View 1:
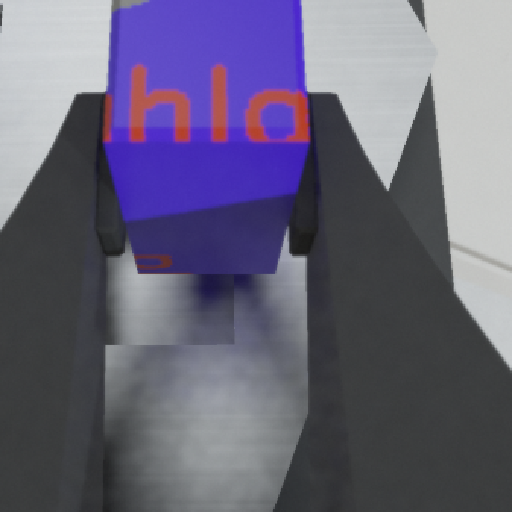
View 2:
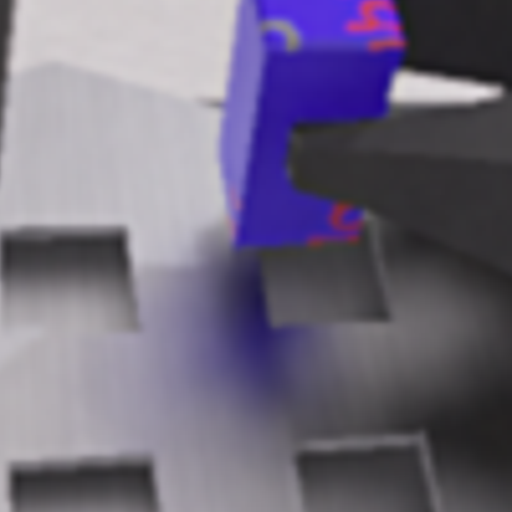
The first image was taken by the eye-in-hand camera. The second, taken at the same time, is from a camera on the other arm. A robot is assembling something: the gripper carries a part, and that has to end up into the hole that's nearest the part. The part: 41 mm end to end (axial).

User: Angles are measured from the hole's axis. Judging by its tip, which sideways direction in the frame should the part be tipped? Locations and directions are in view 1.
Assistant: Right
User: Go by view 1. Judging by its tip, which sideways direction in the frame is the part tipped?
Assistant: Left
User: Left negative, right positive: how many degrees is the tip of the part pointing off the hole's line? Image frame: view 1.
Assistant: -3°
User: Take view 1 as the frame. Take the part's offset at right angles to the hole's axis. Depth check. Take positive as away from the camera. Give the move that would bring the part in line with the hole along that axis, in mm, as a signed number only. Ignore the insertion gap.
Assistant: -5.5
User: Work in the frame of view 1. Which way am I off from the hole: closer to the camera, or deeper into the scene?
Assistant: Deeper into the scene.
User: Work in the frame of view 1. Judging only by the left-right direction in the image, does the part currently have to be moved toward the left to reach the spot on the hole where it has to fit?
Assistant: Yes
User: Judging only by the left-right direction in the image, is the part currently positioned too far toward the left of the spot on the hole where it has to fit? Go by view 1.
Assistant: No
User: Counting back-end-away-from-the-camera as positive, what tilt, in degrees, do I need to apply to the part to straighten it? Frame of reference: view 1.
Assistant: -3 degrees
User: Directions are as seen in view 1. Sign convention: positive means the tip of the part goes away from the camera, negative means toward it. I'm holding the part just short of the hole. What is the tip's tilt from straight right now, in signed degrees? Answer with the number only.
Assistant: -3
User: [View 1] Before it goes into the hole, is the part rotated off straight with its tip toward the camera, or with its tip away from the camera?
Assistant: It's rotated with its tip toward the camera.
